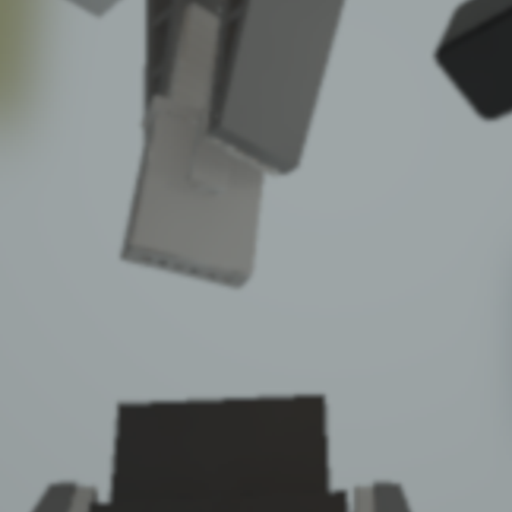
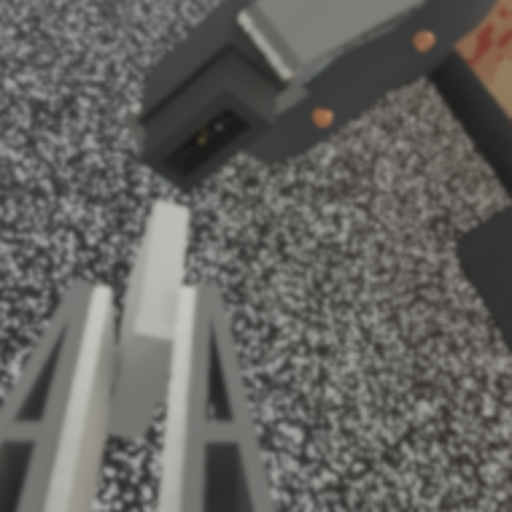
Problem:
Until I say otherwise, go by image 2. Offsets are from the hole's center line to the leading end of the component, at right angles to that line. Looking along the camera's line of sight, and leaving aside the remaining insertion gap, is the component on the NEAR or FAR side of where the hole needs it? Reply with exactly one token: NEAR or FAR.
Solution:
FAR
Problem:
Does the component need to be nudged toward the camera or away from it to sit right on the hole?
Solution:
Toward it
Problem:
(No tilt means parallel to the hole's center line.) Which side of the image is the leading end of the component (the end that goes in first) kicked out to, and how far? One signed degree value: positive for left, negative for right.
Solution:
2.4°
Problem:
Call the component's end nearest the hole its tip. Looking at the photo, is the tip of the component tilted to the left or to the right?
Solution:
To the left.
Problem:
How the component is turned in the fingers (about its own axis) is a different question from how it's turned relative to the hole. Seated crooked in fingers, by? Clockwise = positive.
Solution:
+16.6°
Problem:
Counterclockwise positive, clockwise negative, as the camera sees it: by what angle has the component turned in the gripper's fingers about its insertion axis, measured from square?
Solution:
-16.6°
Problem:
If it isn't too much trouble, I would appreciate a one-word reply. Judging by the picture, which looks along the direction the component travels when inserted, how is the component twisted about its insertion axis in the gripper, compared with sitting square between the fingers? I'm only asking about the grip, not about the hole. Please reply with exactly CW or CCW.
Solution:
CW
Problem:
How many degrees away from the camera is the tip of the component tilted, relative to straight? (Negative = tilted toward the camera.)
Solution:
5.5°
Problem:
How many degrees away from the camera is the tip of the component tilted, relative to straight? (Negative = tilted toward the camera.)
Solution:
5.5°
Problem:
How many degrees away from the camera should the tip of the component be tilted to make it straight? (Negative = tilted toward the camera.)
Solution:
-5.5°
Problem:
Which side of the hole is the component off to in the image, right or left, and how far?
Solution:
Left, 4 mm
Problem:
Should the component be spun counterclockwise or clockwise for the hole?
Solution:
Clockwise
